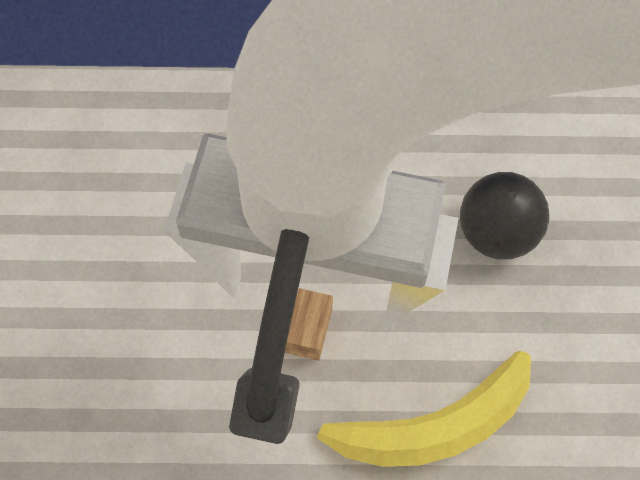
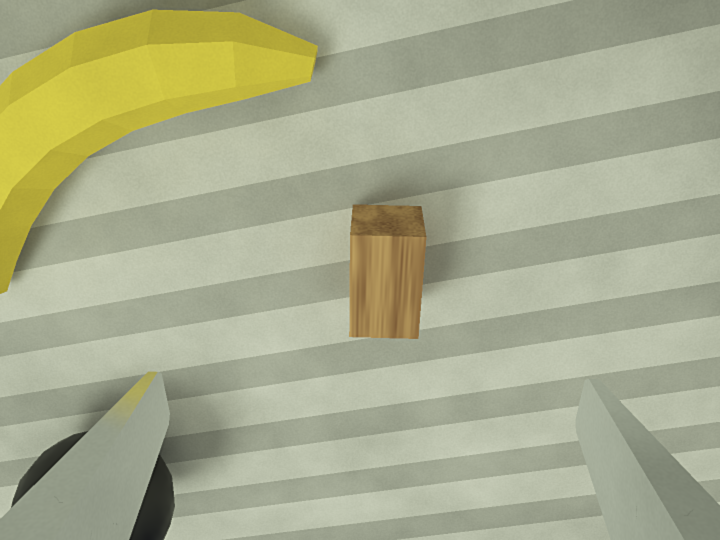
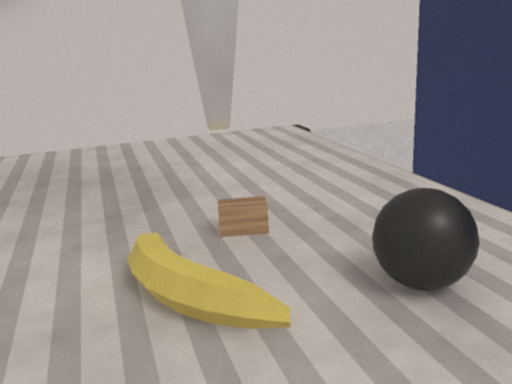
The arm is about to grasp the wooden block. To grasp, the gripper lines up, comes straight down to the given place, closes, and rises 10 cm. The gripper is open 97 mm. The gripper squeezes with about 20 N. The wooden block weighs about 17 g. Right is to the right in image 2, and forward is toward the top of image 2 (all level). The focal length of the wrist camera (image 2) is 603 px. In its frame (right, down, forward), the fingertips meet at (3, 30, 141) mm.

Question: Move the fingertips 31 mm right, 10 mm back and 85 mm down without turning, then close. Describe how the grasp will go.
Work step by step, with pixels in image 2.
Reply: Open fingertips: (326, 258) and (593, 261)
Their height above the table: 16 mm
Way in: clear.
The fingers overlap it by 10 mm from their tips.
Width at the pads: 25 mm
Once gripped, the pads press on it head-on.
Weight: about 17 g
Center of mass: (385, 271), 7 mm horizontally from the middle of where it's gripped
The pads can hold that.
Answer: It's held firmly, and lifts cleanly.

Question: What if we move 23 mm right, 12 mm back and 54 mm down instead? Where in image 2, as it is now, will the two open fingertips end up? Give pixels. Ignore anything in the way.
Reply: (293, 311) and (597, 315)

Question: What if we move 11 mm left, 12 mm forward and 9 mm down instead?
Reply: (123, 330) and (529, 336)

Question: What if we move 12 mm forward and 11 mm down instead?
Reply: (172, 323) and (575, 328)

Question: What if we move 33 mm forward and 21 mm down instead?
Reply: (170, 228) and (579, 232)

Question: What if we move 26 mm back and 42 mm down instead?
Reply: (219, 368) and (525, 373)
